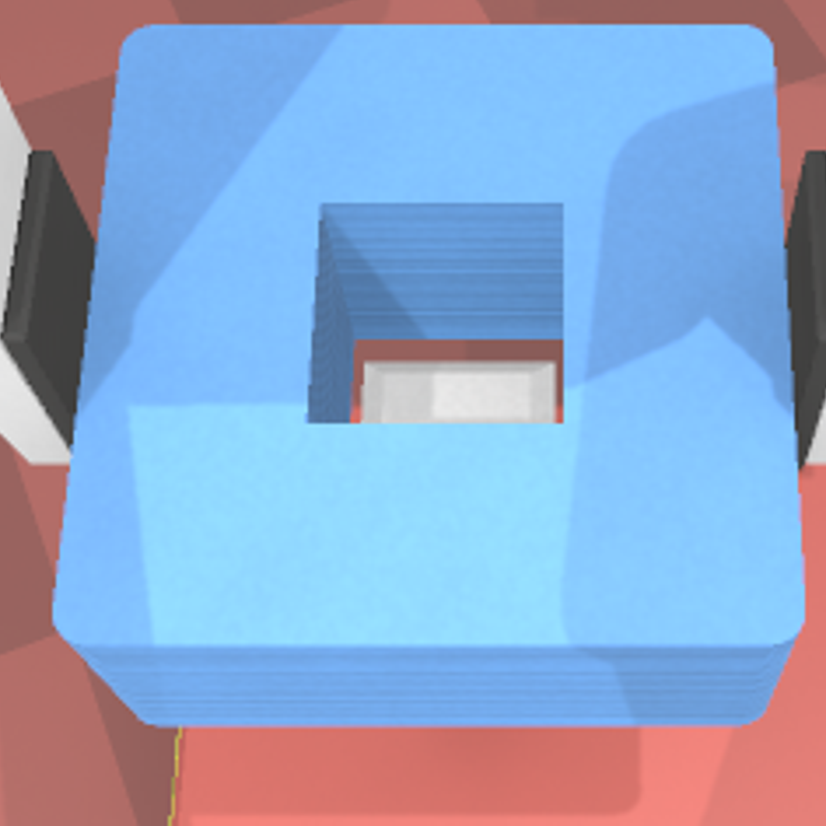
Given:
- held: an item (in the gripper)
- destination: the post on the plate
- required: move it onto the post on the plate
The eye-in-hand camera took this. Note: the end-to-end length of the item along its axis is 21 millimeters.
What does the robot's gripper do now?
It's lined up and straight, so slide it straight on.
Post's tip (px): (455, 440)
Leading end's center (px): (456, 434)
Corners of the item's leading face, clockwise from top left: (182, 178), (744, 178), (770, 726), (127, 726)
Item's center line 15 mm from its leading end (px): (444, 350)
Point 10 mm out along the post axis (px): (447, 387)
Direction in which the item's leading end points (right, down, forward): [0.00, 0.37, 0.93]
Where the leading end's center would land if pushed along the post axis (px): (457, 441)
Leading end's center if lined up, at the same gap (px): (454, 432)
